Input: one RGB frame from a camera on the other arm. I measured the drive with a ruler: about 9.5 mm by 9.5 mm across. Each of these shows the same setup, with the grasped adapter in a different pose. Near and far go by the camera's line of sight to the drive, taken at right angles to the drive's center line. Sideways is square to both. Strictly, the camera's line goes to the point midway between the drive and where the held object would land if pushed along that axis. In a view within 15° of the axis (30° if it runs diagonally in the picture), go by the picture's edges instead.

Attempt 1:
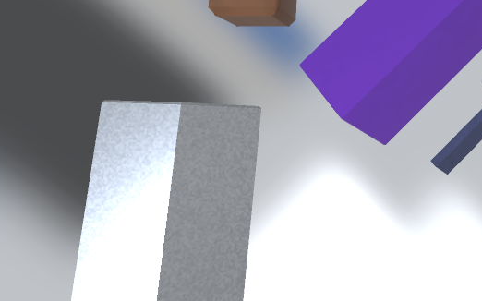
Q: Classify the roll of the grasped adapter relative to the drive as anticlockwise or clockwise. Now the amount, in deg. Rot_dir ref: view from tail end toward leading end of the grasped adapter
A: 20.0° clockwise

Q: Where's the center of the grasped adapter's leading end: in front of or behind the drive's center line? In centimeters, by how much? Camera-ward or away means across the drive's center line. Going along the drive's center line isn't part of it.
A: 0.6 cm behind
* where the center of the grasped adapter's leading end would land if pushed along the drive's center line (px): (196, 24)

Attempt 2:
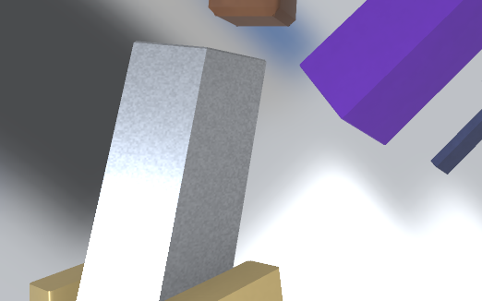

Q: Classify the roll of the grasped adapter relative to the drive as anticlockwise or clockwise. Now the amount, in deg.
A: 27.7° clockwise

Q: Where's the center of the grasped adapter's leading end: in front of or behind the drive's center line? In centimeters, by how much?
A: 1.6 cm behind
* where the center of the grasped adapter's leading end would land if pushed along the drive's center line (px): (202, 36)

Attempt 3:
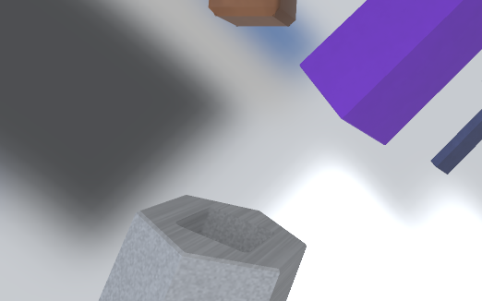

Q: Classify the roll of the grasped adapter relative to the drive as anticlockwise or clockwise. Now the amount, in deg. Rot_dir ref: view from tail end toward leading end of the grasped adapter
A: 2.8° anticlockwise

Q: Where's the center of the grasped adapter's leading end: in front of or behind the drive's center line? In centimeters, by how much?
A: 0.0 cm
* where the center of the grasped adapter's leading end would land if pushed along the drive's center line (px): (242, 20)

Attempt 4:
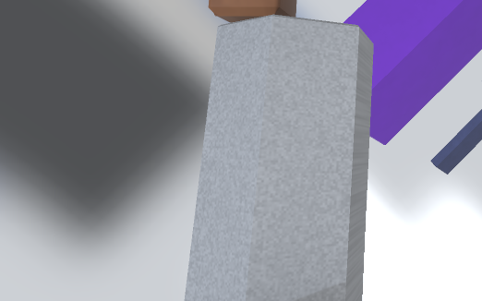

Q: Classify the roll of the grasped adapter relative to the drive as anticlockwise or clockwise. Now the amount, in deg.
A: 4.1° anticlockwise
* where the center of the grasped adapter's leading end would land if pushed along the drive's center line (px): (301, 22)

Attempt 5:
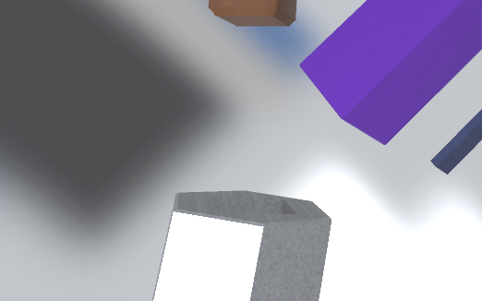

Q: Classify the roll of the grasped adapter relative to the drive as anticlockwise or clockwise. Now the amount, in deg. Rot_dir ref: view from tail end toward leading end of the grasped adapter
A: 25.3° clockwise

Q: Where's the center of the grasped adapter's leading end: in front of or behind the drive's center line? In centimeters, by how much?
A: 0.1 cm behind
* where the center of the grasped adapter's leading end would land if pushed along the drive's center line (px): (264, 23)

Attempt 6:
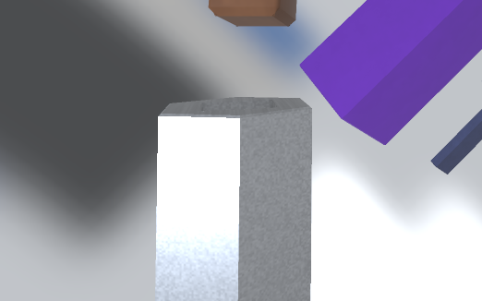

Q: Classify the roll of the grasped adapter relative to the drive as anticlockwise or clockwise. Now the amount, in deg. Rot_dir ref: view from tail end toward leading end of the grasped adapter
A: 21.3° clockwise

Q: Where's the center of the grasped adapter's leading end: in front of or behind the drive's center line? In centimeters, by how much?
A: 0.4 cm behind
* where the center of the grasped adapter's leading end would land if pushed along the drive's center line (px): (244, 25)

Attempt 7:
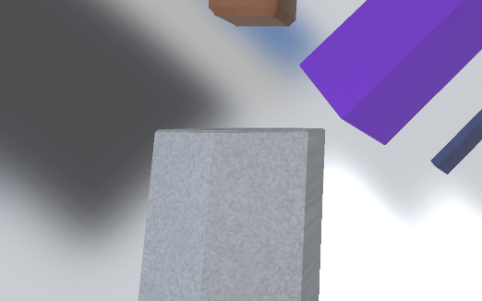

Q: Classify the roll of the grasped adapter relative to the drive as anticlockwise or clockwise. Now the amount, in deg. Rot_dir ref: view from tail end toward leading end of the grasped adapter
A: 0.0°

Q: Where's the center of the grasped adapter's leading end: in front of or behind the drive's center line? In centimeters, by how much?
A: 0.0 cm
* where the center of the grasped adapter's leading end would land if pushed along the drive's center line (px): (254, 21)

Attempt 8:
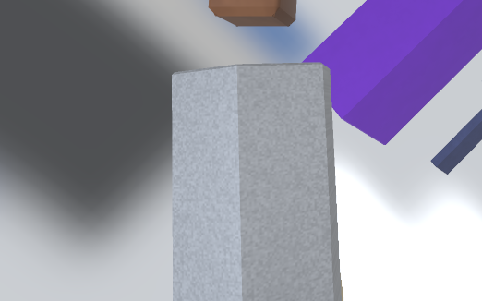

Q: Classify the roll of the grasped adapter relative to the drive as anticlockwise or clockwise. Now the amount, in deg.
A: 5.4° clockwise

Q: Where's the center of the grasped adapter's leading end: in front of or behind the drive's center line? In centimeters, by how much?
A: 0.1 cm behind
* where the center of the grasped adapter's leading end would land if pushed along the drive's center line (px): (261, 23)
